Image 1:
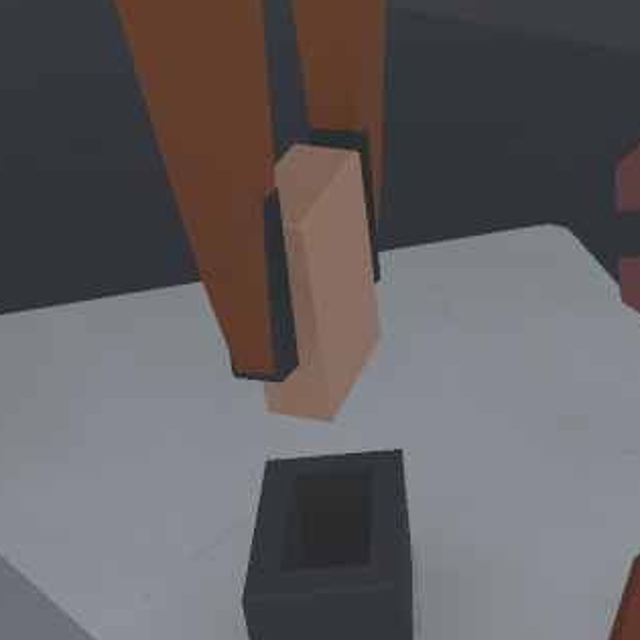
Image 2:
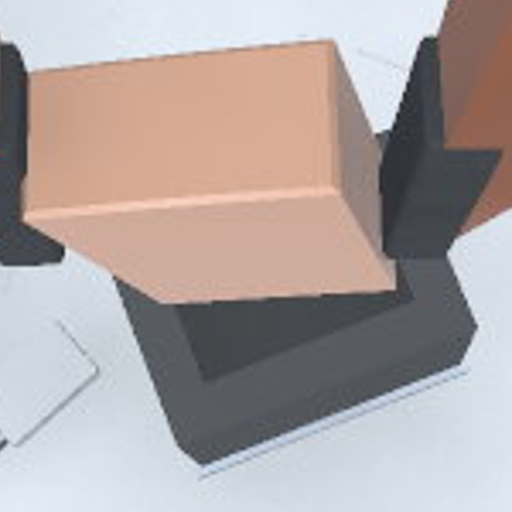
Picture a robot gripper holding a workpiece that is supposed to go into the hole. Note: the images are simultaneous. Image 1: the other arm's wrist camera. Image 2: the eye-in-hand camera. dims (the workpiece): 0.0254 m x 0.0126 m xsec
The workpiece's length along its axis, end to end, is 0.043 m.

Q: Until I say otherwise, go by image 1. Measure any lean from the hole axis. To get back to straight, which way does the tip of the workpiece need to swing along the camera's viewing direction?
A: Toward the camera
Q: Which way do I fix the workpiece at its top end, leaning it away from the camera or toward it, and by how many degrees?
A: Away from the camera, 8°
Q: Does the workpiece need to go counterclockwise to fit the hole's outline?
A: Yes
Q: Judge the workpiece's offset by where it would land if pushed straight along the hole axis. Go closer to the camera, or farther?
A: Farther.
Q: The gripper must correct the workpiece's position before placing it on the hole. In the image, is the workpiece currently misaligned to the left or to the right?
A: To the right
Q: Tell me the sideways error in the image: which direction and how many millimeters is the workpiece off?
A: Right, 3 mm
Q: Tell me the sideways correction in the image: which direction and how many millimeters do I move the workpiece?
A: Left, 3 mm
